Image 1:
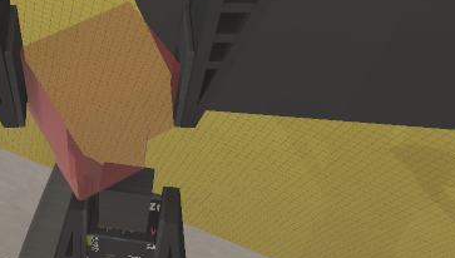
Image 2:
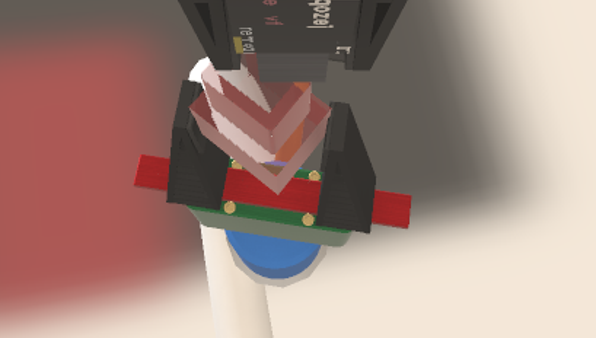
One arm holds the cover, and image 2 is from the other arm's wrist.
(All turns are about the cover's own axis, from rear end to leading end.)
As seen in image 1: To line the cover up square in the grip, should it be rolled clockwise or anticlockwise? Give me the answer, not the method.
clockwise
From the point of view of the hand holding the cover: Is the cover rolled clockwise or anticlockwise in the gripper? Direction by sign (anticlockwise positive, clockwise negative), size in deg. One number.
29.8
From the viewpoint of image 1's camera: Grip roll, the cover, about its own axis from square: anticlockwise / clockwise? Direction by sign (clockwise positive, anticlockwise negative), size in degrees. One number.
-29.8
